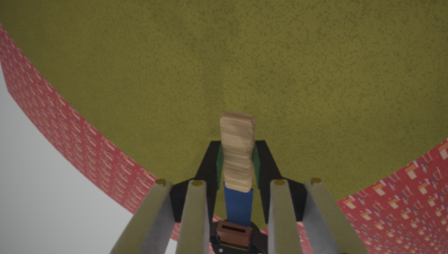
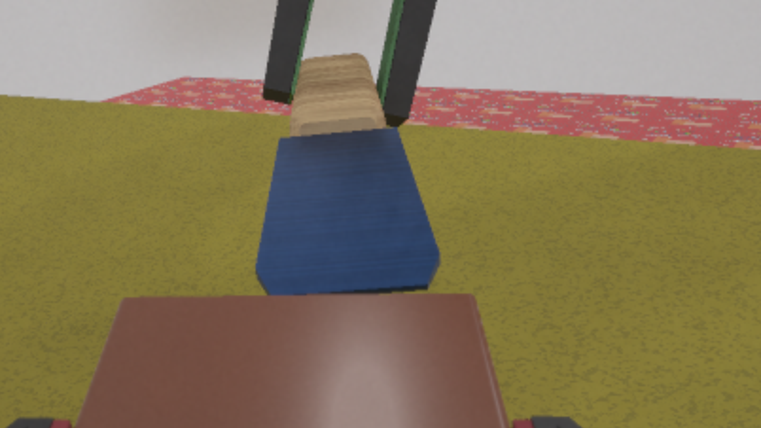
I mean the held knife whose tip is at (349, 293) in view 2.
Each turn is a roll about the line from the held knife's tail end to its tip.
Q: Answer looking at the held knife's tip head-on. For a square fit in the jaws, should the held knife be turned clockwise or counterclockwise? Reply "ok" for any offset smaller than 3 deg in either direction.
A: Clockwise

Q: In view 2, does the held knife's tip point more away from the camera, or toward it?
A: Toward

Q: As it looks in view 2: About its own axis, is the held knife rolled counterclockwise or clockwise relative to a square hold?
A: Counterclockwise

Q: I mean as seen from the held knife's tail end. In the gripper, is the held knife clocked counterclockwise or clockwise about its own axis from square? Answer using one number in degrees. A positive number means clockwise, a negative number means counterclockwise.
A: 18
